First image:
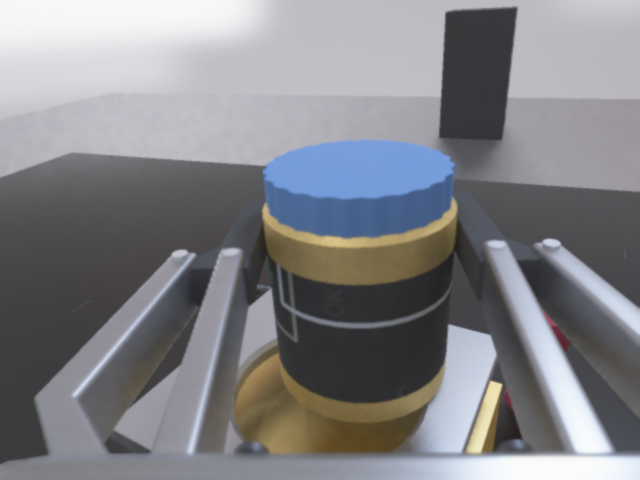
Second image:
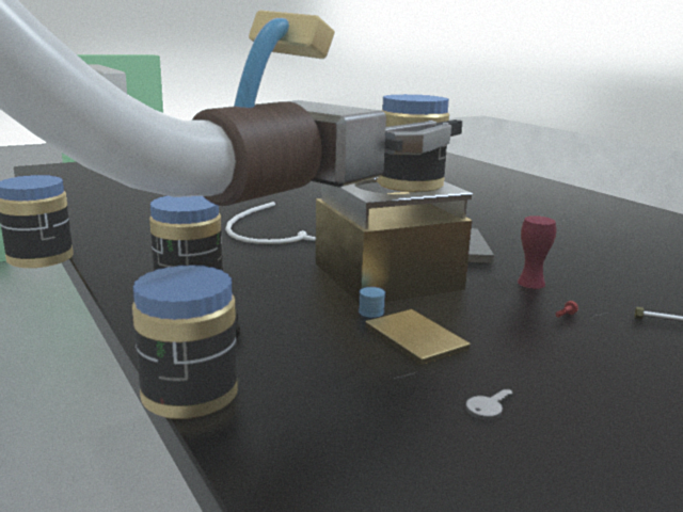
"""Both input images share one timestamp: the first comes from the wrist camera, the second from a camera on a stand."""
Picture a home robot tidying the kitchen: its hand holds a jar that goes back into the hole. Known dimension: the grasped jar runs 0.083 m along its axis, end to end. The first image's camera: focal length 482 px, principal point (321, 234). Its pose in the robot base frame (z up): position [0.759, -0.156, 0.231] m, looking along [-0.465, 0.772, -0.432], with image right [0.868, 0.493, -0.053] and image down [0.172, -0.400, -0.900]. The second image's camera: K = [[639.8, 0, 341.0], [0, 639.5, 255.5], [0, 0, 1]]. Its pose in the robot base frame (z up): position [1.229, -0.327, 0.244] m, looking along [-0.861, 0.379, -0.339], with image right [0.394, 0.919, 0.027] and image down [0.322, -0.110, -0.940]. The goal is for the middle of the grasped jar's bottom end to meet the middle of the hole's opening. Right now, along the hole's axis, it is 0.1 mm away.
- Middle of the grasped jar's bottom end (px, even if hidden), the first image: (361, 362)
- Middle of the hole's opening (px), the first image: (327, 385)
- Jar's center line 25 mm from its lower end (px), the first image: (360, 311)
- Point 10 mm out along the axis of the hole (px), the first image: (326, 365)
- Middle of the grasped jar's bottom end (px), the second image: (410, 184)
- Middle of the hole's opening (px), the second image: (391, 184)
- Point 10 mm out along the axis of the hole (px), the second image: (392, 174)
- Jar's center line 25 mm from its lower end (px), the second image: (411, 159)
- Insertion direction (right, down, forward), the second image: [-0.03, 0.94, 0.34]
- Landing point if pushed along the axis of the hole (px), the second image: (410, 184)
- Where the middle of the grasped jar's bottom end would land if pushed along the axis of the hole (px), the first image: (361, 363)

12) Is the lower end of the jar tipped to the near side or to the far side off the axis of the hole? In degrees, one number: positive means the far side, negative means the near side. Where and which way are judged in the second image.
0.0

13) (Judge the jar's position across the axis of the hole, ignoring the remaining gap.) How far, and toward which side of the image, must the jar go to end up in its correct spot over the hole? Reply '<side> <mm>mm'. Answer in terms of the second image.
left 18mm

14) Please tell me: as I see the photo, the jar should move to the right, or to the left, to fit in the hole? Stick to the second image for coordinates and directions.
To the left

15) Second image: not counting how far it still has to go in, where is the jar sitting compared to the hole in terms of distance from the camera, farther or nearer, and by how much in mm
farther, 3 mm

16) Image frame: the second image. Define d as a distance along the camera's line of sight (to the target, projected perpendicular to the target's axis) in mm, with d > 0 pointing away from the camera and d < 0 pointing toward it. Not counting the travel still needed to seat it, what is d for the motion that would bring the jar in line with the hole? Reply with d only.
-3

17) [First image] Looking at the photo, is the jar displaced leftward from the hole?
No

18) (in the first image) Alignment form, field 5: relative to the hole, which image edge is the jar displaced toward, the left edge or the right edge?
Right edge
